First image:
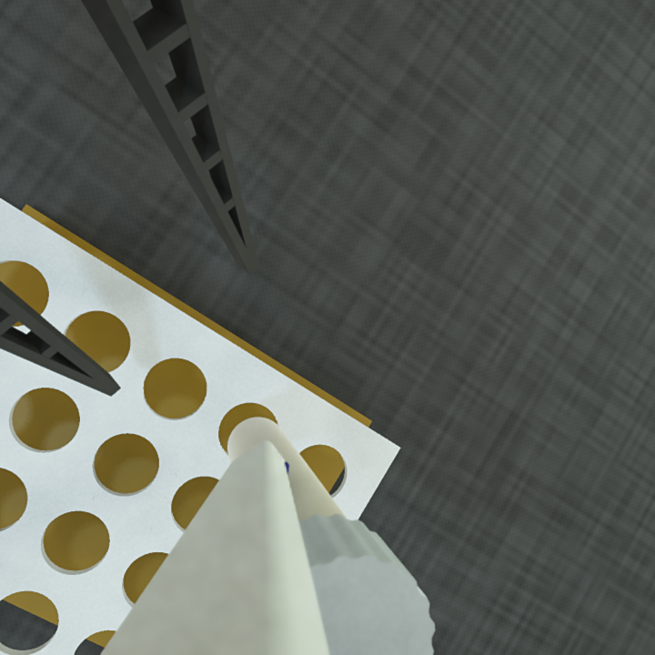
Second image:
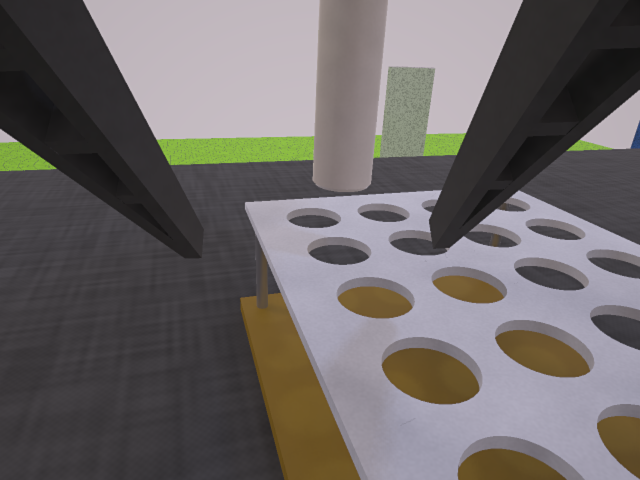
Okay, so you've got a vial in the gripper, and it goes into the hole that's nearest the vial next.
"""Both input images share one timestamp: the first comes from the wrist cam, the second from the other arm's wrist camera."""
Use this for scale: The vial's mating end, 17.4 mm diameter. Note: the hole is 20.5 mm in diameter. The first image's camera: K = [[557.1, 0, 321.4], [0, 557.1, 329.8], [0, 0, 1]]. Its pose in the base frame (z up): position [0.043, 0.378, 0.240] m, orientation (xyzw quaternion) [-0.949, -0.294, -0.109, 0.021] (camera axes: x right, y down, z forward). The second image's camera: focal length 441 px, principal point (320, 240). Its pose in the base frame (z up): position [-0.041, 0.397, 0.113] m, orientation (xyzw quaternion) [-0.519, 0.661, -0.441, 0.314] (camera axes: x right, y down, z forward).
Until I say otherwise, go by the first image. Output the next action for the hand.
It's lined up and straight, so guide it straight in.
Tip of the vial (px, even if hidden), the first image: (256, 445)
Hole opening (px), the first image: (249, 432)
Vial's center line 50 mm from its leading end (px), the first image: (281, 498)
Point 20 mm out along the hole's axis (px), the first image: (255, 446)
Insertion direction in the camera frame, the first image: [-0.22, -0.02, 0.98]
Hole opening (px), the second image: (339, 249)
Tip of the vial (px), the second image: (341, 183)
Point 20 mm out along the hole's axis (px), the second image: (343, 190)
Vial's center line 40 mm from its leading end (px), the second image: (351, 36)
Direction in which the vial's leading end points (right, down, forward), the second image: [-0.04, 0.91, 0.41]
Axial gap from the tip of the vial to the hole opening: 22.0 mm
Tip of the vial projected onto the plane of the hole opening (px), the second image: (337, 250)
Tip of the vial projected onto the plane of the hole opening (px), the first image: (249, 430)
